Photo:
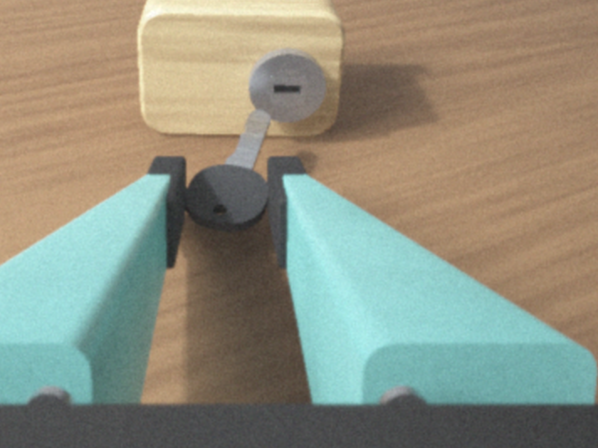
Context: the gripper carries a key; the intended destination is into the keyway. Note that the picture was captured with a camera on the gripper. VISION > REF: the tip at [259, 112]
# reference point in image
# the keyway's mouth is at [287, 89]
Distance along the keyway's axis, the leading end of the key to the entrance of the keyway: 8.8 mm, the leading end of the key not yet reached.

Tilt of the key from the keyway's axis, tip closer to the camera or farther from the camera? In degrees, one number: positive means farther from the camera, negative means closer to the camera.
-6
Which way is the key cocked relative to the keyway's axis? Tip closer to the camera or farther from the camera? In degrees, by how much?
6° closer
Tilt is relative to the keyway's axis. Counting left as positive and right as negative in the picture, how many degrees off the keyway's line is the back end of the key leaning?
17°
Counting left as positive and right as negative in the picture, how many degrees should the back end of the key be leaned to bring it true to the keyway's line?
-17°
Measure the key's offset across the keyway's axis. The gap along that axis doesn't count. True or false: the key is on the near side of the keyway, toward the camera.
False
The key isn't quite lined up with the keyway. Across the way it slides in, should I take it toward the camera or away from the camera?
toward
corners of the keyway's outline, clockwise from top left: [274, 84], [301, 85], [300, 93], [273, 93]
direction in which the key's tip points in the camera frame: [0.27, -0.58, 0.76]
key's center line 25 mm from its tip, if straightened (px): [263, 152]
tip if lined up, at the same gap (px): [289, 101]
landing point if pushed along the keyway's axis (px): [258, 100]
